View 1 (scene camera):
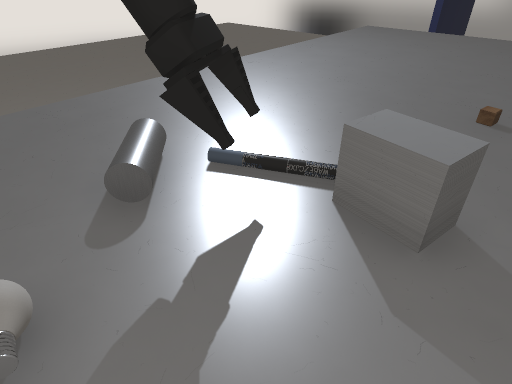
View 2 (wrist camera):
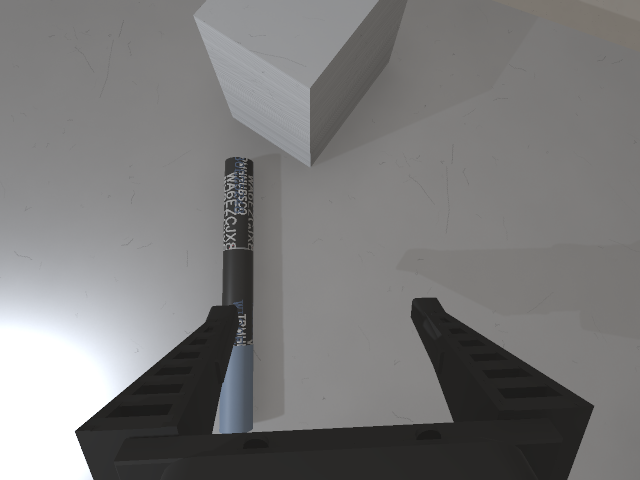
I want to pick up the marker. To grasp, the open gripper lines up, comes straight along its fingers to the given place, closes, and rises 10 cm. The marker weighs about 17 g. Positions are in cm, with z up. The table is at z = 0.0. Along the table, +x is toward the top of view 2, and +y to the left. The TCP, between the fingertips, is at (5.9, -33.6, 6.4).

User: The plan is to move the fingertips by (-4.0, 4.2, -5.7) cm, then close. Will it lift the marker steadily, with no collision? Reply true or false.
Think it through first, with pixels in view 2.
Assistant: Open fingertips: (172, 398) and (302, 392)
Their height above the table: 0.7 cm
Way in: clear.
The fingers overlap it by 1.3 cm from their tips.
Width at the pads: 1.5 cm
Once gripped, the pads press on it head-on.
Weight: about 17 g
Center of mass: (237, 286)
The pads can hold that.
Answer: true
